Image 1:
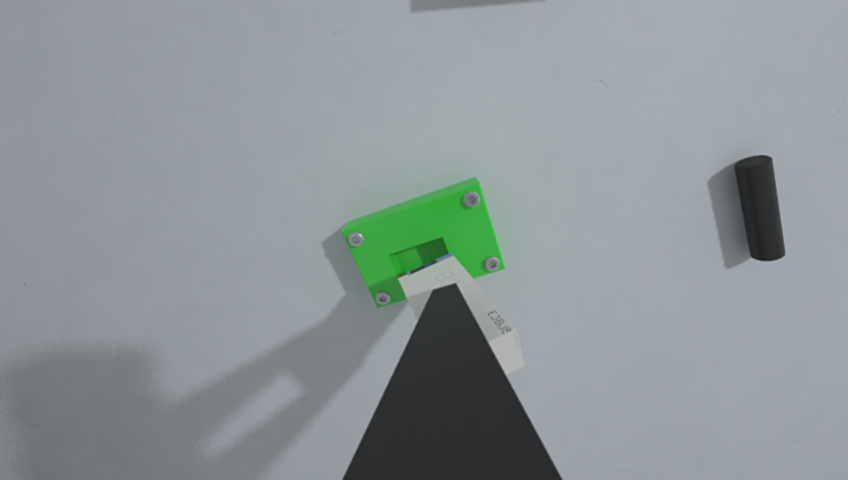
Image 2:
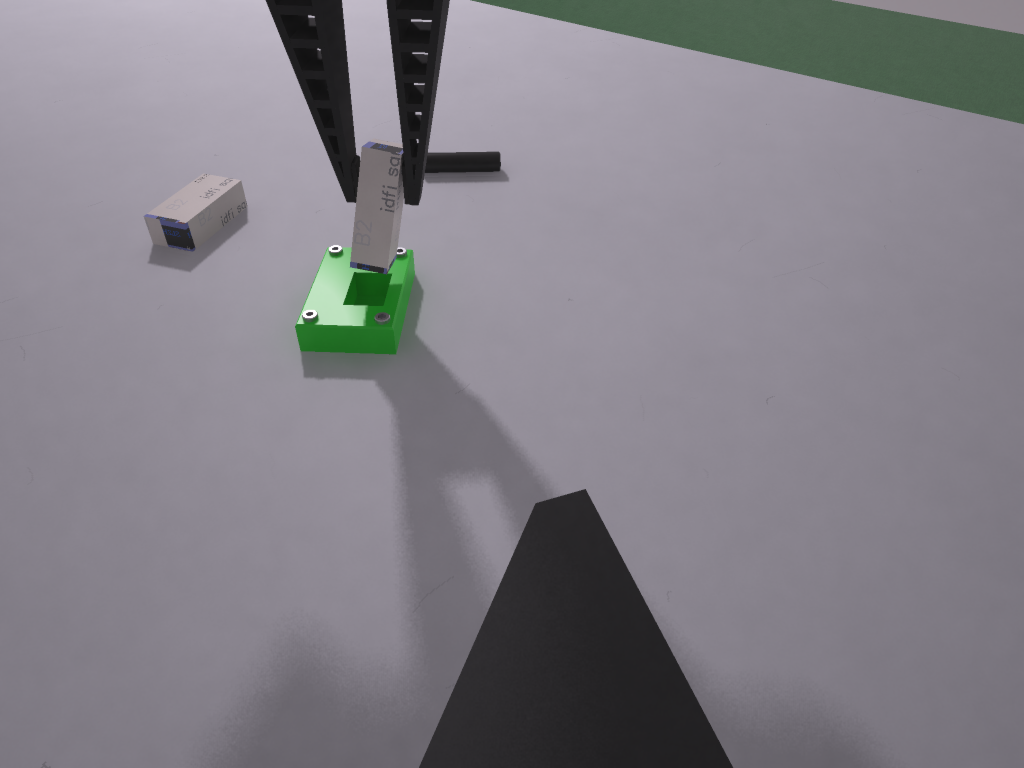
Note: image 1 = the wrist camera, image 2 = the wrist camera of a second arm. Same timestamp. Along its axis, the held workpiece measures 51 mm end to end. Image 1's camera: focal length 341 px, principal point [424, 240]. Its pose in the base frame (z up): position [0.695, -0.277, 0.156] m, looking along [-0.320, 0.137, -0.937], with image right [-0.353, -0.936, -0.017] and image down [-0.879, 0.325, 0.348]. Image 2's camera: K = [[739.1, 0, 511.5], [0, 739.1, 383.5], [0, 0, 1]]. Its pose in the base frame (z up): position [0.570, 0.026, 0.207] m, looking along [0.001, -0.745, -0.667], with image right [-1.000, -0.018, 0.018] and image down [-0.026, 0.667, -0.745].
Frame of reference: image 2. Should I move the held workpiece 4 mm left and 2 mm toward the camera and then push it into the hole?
Not yet. Tilt the held workpiece's tail end 13 degrees left and 13 degrees toward the camera, pivoting on its leading end. Then make that move, and guide it straight in.

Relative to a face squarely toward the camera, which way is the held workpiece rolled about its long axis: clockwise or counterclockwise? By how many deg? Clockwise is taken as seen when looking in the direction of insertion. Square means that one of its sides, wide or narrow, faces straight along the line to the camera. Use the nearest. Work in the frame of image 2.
9 degrees clockwise
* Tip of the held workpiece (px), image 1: [430, 279]
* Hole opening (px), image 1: [421, 263]
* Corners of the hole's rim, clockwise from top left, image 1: [387, 254], [442, 236], [455, 271], [402, 288]
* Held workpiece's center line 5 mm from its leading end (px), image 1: [433, 285]
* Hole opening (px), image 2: [368, 288]
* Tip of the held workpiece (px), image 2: [373, 262]
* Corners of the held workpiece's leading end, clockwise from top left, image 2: [361, 251], [396, 258], [386, 274], [349, 267]
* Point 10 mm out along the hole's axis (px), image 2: [365, 270]
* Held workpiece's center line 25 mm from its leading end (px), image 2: [380, 207]
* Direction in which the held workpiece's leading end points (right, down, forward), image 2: [-0.19, 0.88, 0.43]
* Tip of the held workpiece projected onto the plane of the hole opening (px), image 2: [376, 285]
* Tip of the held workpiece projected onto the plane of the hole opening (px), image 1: [430, 267]
